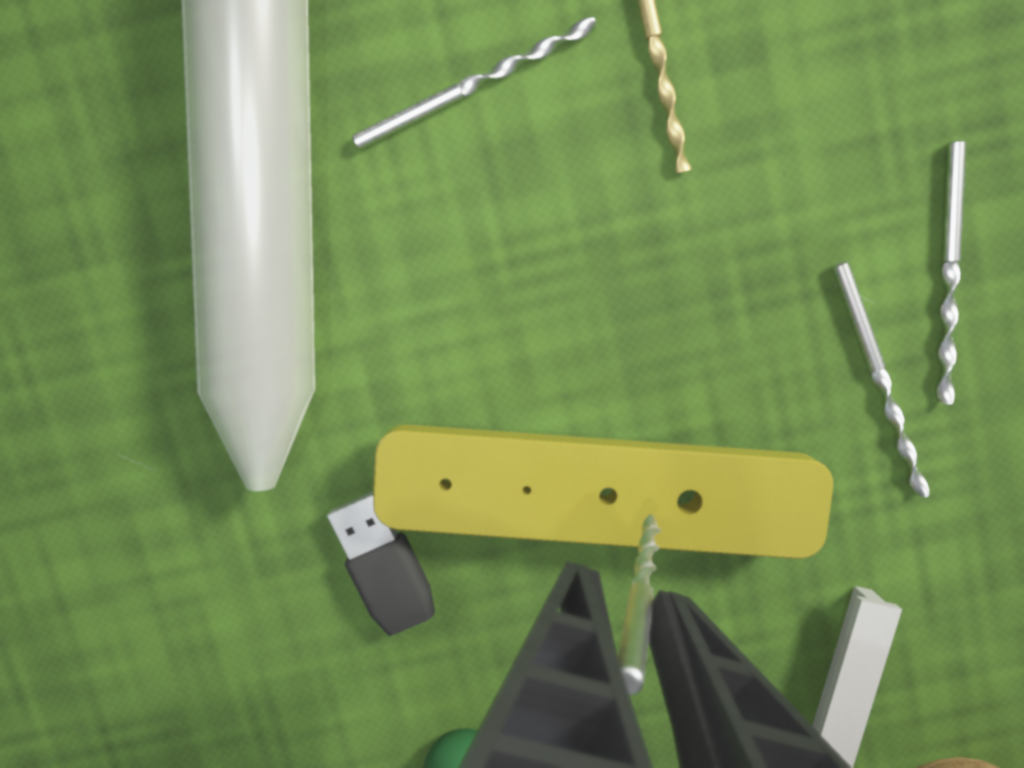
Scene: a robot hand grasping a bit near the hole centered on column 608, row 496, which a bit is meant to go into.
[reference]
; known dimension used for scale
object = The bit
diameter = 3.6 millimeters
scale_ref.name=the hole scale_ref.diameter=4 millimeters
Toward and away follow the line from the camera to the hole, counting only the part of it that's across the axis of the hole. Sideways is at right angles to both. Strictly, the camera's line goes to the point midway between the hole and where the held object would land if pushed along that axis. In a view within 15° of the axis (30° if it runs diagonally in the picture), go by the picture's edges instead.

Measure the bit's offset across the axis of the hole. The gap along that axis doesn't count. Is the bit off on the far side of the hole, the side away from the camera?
Yes
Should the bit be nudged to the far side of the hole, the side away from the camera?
No
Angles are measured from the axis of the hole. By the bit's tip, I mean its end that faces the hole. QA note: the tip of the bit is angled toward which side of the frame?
Right
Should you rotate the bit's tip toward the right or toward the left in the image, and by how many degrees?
Toward the left, 12.1°
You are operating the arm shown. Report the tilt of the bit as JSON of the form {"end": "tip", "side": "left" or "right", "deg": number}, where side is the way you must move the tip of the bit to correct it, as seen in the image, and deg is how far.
{"end": "tip", "side": "left", "deg": 12.1}
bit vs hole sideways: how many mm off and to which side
5.7 mm, right
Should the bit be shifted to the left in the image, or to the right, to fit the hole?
It should be shifted to the left.
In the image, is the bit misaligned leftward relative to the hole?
No
